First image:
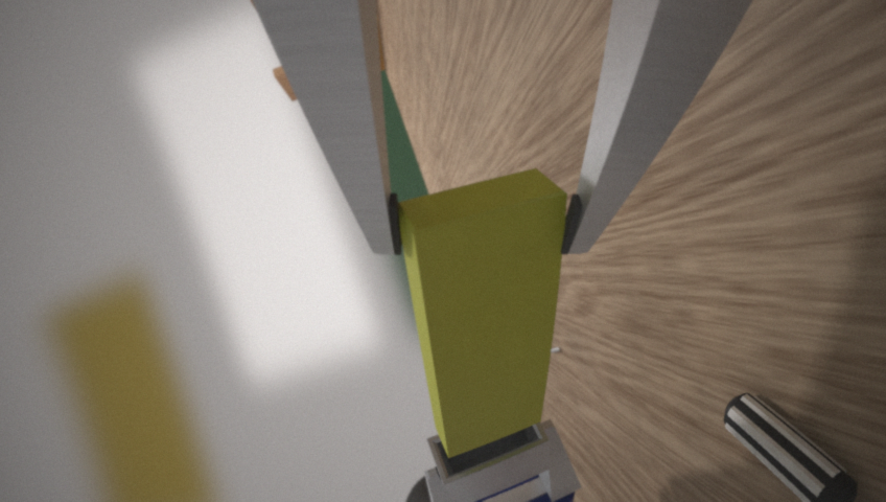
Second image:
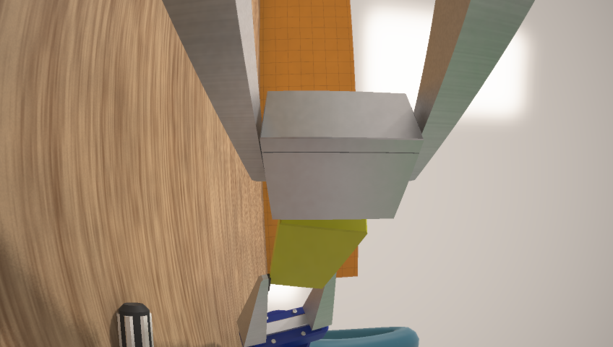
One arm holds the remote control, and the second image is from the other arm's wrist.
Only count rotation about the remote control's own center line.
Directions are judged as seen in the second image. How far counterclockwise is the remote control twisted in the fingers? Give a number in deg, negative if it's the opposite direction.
-20.0
